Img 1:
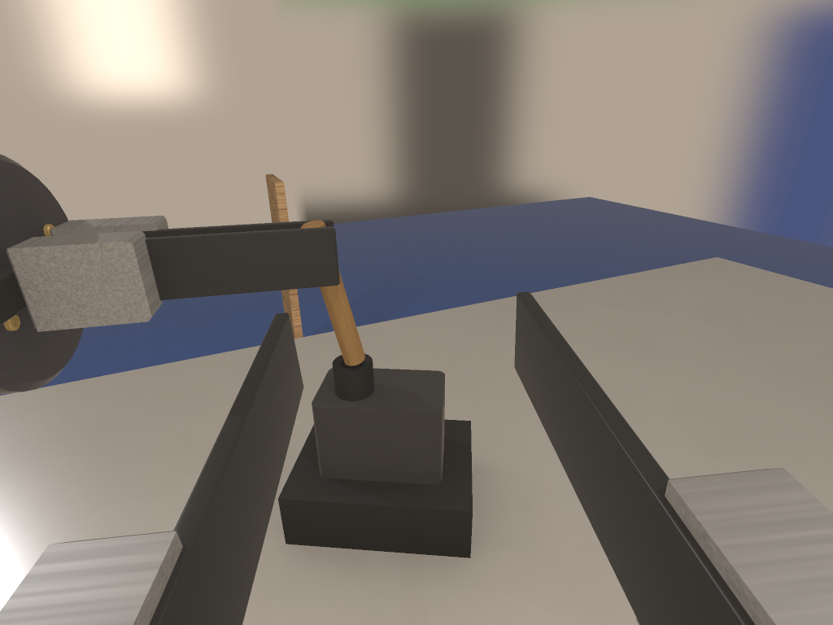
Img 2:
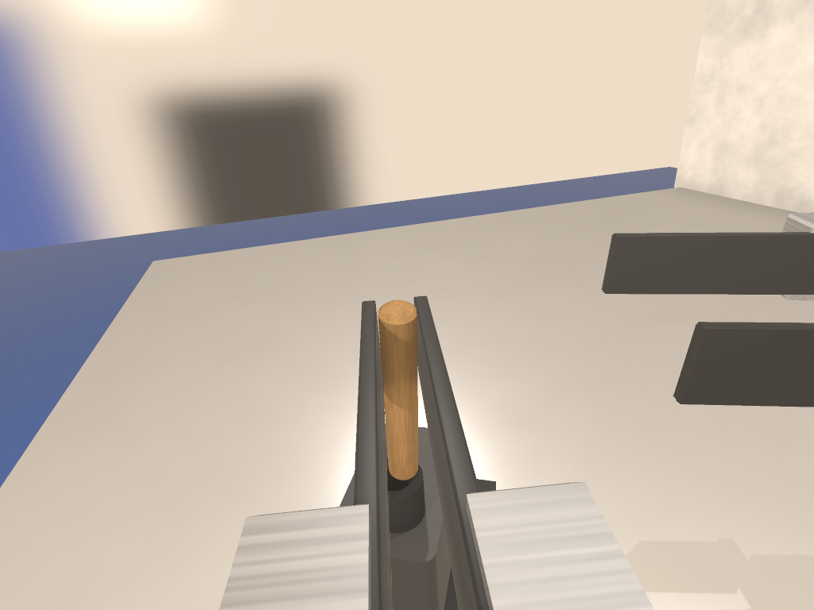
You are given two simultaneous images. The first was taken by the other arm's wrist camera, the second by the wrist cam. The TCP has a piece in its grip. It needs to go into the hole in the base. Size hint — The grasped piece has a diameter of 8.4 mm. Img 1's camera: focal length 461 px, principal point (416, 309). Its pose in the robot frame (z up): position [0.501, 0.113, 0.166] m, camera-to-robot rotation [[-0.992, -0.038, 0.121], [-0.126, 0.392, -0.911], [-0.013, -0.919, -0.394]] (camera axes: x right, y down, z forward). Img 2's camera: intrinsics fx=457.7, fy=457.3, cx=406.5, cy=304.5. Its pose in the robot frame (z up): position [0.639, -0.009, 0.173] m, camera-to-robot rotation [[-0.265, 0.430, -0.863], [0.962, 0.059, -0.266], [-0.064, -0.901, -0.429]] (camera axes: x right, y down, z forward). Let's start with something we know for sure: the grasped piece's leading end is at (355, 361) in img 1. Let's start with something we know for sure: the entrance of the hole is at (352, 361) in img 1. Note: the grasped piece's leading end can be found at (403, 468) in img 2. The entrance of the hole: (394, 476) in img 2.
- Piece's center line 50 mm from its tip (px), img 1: (318, 243)
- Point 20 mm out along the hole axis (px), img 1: (349, 316)
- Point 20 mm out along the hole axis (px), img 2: (389, 421)
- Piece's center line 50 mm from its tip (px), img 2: (398, 335)
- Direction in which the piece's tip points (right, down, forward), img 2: [0.02, 0.80, 0.60]
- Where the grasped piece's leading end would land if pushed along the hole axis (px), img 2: (403, 472)
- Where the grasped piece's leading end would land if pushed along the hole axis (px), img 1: (355, 364)

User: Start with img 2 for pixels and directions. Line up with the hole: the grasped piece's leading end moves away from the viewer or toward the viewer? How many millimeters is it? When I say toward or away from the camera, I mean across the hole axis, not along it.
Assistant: Toward, 1 mm

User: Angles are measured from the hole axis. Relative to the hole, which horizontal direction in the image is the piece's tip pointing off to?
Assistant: Left

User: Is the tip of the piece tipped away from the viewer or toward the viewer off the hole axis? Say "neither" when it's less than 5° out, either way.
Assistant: Away

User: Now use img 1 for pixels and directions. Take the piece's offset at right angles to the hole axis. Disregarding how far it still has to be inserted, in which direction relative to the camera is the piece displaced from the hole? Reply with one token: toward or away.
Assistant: toward

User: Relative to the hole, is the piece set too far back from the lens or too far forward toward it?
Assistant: Too far forward toward the lens, 3 mm.
